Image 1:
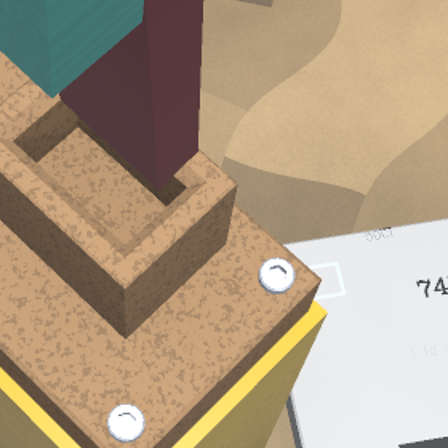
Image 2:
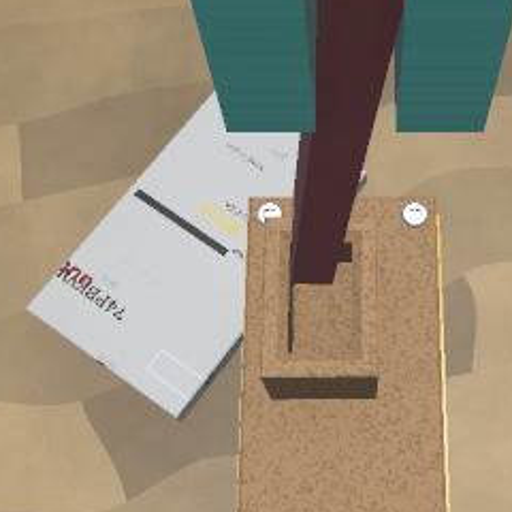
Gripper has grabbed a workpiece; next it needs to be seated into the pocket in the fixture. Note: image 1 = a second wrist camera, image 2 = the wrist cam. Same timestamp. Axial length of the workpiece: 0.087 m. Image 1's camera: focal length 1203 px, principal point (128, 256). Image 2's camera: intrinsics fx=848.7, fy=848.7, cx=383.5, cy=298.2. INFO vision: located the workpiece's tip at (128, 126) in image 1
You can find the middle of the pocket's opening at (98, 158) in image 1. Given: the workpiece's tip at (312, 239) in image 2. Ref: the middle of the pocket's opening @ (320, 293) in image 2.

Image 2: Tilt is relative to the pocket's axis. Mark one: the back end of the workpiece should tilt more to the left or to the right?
left
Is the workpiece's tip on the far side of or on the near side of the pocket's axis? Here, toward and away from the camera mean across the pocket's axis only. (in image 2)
far side
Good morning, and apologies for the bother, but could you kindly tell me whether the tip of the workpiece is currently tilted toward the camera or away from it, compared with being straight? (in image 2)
Toward
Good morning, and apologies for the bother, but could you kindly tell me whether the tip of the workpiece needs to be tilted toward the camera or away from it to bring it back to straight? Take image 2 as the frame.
Away
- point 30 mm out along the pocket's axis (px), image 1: (93, 53)
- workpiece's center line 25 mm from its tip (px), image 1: (119, 51)
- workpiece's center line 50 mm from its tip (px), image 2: (339, 85)
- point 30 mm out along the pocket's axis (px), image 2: (312, 241)
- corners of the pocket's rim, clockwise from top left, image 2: (289, 238), (352, 238), (352, 350), (286, 351)
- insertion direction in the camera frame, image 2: [-0.03, 0.30, 0.95]
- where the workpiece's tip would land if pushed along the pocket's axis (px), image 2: (316, 268)
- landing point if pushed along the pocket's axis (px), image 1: (129, 178)
